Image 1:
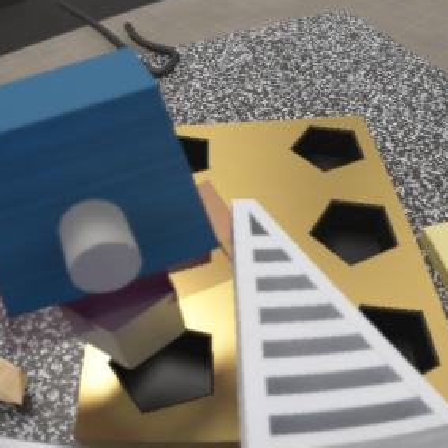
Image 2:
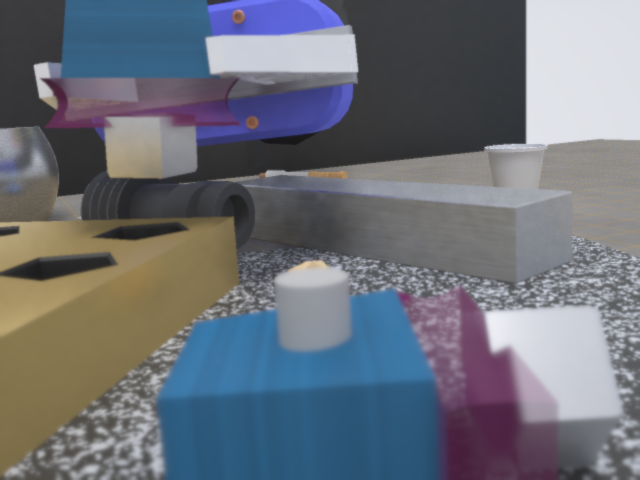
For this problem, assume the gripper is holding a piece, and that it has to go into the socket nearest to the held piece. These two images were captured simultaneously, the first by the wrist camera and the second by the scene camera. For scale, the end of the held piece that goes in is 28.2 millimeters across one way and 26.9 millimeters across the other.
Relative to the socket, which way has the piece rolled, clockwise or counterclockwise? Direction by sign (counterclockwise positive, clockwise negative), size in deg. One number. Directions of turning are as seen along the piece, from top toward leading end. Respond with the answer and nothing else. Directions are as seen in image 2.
22
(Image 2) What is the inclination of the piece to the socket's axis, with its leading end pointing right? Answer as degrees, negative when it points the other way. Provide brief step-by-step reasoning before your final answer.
Leading end at [150, 172]
50 mm back along its center line: [140, 8]
If it were straight, that would be at [132, 9]
The difference has a component of 8.3 px right
At about 3.38 px/mm, that's 8.3 / 3.38 = 2.5 mm
Its top leans asin(2.5 / 50) = 3° that way, so its leading end points left
Answer: -3
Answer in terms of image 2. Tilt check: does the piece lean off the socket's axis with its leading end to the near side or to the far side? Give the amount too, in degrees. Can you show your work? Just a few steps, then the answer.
Leading end at [150, 172]
50 mm back along its center line: [140, 8]
If it were straight, that would be at [132, 9]
The difference has a component of 1.2 px to the near side
At about 0.48 px/mm, that's 1.2 / 0.48 = 2.5 mm
Its top leans asin(2.5 / 50) = 3° that way, so its leading end points to the far side
Answer: far side, 3 deg
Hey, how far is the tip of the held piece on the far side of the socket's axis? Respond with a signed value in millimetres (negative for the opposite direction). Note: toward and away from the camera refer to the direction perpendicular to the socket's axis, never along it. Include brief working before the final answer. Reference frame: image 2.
Image 2: leading end at [150, 172], socket at [143, 230]
Image 1: leading end at [132, 322], socket at [164, 363]
Let g be the gap along the axis, d the offset away from image 2's camera, and s the offset to the right in image 2
s ≈ 4.3 mm
In image 2 it looks 18.3 mm out along the axis: 0.99 g + 0.16 d = 18.3
In image 1 it looks 12.5 mm out along the axis: 0.46 g - 0.87 d - 0.19 s = 12.5
Solving: g = 19.3 mm, d = -5.1 mm
Answer: -5.1
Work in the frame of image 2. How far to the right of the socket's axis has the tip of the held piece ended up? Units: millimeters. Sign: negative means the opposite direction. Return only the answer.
4.3
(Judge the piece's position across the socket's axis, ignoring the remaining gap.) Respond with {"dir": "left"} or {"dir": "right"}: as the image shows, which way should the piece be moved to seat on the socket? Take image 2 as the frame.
{"dir": "left"}
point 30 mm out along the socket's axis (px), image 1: [150, 308]
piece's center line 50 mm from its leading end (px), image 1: [76, 177]
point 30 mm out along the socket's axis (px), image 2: [132, 139]
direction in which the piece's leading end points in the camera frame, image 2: [0.00, 0.97, 0.23]
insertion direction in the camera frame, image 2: [0.06, 0.98, 0.20]
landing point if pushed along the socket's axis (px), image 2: [157, 232]
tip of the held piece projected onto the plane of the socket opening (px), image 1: [143, 356]
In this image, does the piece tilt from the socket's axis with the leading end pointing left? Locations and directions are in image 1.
no
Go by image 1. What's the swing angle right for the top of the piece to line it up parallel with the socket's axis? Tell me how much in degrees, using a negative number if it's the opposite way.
3
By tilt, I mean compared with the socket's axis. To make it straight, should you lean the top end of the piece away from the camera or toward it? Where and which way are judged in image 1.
toward
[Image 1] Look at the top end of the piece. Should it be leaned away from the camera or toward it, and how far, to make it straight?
Toward the camera, 2 degrees
